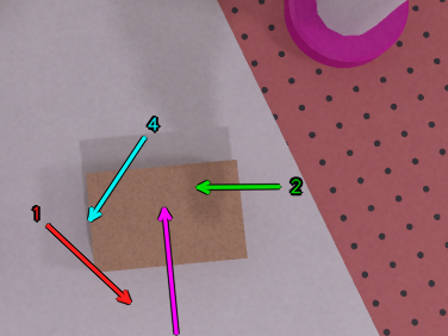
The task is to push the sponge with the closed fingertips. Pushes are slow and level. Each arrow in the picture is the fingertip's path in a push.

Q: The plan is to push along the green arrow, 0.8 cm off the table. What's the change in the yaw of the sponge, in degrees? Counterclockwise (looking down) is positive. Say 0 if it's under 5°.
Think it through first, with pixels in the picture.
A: The push goes from [278, 186] to [198, 187].
In the picture, it goes mostly left.
The center of mass is at [165, 216].
The push's line passes above the center of mass.
Pushing left, above the center of mass, turns it counterclockwise.
Answer: 6
